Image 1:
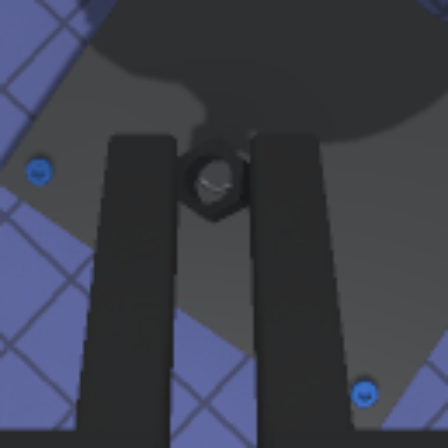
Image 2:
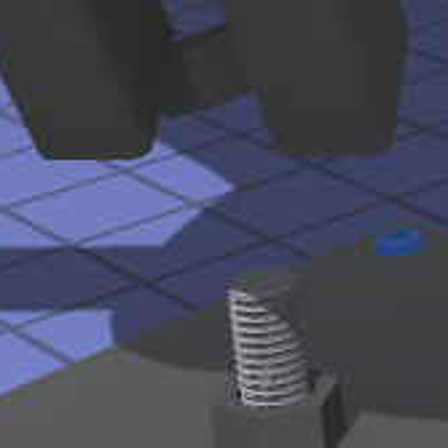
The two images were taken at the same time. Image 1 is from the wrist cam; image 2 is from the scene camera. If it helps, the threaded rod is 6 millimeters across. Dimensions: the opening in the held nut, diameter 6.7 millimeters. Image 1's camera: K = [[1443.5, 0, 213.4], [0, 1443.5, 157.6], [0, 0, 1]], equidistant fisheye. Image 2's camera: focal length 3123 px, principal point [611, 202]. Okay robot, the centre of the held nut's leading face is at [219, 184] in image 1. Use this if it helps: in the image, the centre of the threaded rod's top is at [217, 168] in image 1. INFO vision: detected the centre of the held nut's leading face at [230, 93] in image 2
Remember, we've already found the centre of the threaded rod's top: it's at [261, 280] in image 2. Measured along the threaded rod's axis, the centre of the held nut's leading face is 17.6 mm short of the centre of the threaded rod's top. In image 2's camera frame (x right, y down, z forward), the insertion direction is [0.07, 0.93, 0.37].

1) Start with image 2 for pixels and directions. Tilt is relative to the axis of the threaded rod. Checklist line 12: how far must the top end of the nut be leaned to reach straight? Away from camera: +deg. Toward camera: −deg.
-12.3°
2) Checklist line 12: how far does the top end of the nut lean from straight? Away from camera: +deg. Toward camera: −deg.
12.3°
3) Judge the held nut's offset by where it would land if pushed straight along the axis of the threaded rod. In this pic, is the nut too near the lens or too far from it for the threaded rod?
Too near
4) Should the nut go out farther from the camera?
Yes
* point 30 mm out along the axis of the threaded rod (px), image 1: [218, 157]
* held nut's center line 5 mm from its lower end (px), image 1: [208, 178]
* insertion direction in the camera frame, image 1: [0.00, 0.05, 1.00]
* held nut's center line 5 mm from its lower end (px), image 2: [206, 35]
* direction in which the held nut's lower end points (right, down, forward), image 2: [0.35, 0.92, 0.19]
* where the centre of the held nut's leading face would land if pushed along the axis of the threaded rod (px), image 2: [255, 295]
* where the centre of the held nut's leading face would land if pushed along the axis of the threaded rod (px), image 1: [218, 188]
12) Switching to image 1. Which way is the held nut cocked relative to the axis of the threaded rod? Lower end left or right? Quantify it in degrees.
right, 17.8°
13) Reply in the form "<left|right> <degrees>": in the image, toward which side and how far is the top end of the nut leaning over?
left 17.8
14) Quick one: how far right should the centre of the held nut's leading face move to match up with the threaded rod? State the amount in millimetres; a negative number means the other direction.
-0.2
